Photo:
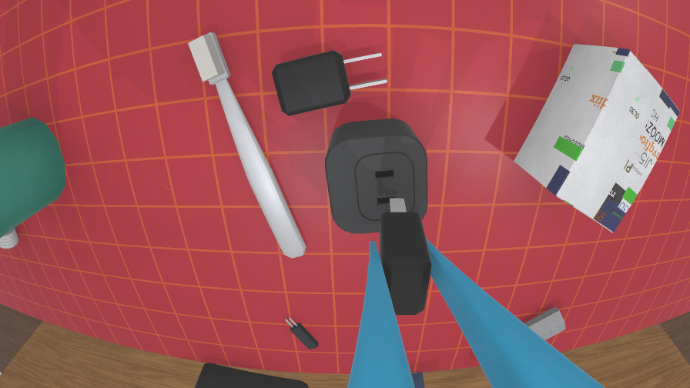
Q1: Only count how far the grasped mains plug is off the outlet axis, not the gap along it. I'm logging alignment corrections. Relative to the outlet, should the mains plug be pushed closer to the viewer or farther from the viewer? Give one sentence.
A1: It should be pushed closer to the viewer.
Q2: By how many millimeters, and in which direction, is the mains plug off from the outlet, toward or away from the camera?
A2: 10.9 mm away from the camera
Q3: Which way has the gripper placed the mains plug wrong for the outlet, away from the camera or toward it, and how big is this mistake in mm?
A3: Away from the camera, 10.9 mm.
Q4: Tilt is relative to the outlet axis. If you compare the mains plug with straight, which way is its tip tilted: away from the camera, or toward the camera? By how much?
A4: Toward the camera, 2.9 degrees
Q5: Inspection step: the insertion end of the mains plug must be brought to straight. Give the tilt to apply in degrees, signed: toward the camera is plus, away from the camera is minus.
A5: -2.9°
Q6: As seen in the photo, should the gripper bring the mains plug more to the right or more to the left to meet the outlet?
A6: It should bring it more to the left.
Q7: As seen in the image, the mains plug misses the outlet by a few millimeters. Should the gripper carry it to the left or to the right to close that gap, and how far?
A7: To the left, 2.2 mm
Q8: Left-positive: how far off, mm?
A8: -2.2 mm
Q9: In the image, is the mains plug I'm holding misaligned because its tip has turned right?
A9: Yes
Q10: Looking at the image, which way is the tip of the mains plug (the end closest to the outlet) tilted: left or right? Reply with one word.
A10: right
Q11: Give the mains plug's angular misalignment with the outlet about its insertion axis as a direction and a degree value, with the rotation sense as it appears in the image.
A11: clockwise 4.4 deg
